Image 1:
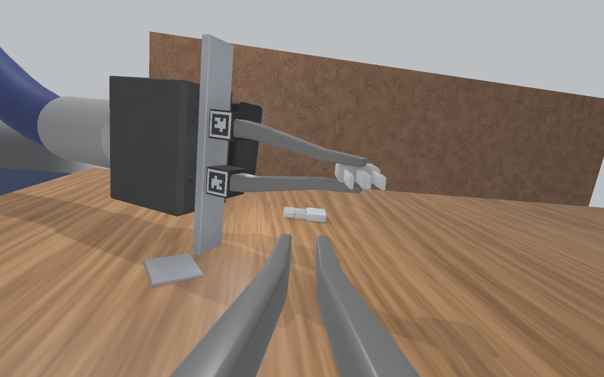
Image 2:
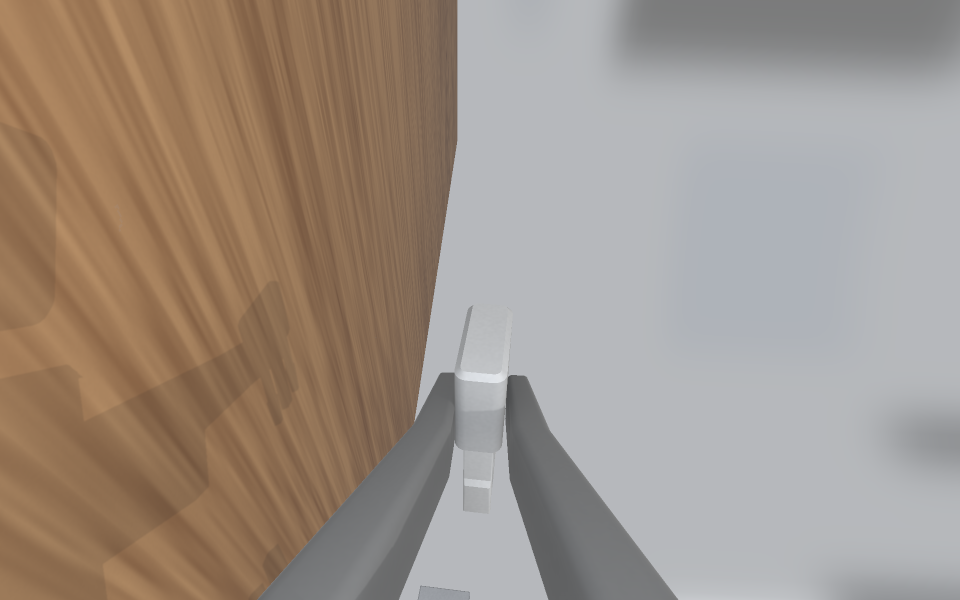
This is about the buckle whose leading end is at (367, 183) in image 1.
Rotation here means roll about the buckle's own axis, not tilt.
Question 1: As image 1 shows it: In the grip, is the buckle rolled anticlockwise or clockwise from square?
Anticlockwise

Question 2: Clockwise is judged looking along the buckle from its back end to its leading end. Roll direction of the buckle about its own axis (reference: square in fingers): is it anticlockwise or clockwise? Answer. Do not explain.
Clockwise

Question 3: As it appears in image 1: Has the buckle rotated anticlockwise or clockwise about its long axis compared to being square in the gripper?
Anticlockwise
